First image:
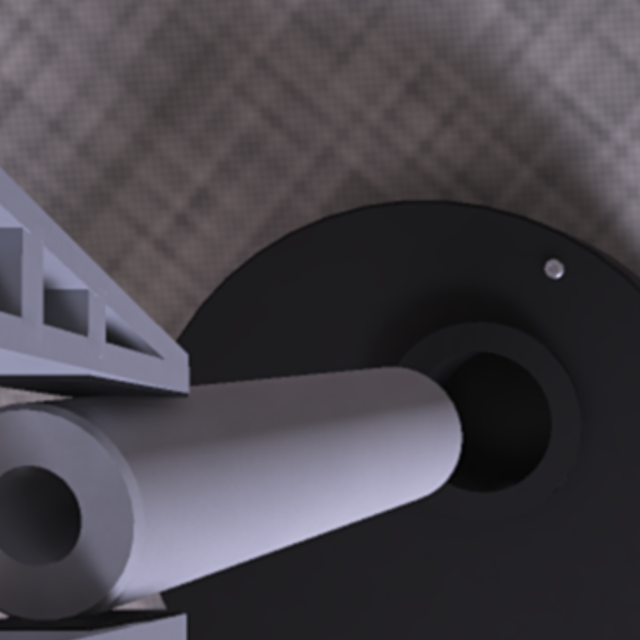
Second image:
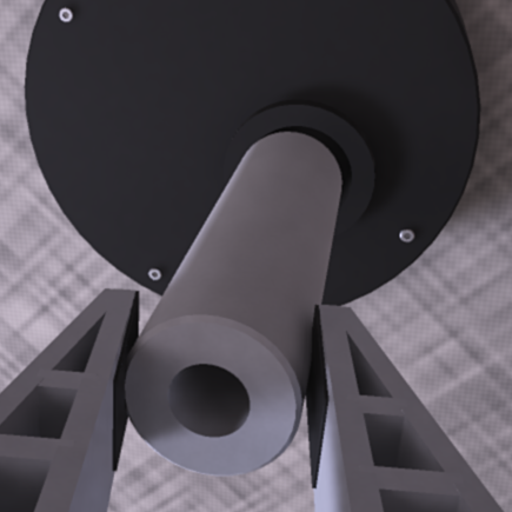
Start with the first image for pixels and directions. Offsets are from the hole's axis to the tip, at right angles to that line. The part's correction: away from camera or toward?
Toward the camera.
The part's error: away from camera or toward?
Away from the camera.
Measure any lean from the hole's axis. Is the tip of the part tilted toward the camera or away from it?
toward
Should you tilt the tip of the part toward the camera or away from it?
away
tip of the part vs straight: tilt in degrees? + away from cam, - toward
-6°
